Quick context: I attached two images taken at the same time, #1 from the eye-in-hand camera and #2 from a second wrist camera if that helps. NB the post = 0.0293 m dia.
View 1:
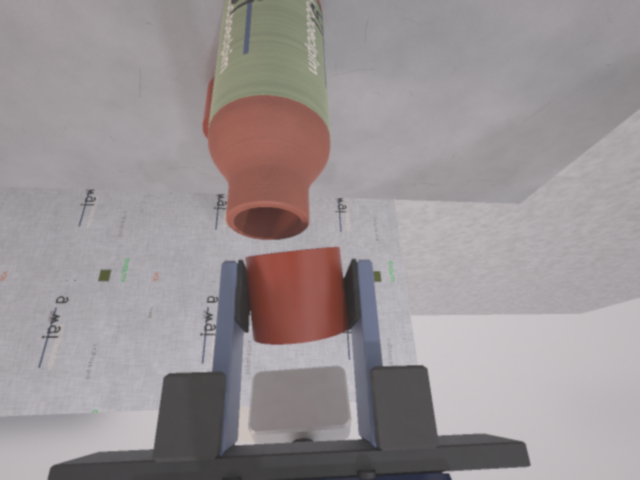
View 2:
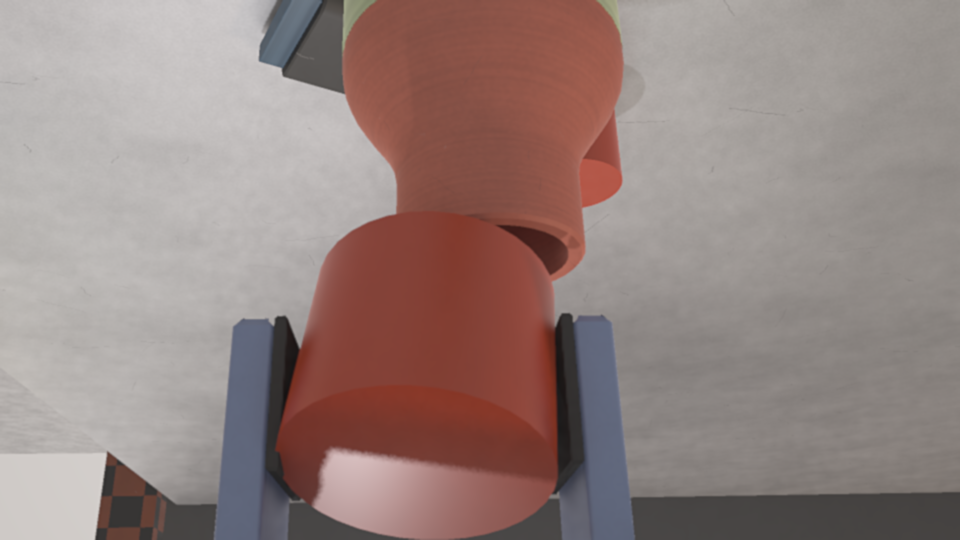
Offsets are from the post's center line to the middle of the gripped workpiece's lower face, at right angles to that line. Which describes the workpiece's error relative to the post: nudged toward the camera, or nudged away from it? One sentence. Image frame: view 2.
It's nudged toward the camera.
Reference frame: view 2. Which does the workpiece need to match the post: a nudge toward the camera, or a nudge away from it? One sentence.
It needs a nudge away from the camera.
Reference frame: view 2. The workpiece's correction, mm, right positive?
8.3 mm
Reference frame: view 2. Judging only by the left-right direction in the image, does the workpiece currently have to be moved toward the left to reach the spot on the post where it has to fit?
No
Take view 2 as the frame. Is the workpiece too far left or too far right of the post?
left
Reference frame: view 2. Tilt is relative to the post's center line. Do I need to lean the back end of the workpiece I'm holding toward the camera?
No.
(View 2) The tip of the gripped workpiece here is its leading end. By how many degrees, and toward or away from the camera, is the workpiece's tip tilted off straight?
21 degrees, away from the camera.
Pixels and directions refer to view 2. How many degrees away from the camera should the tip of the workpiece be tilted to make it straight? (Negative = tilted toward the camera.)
-21°
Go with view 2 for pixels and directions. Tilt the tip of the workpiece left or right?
Left
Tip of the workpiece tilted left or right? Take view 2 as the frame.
Right
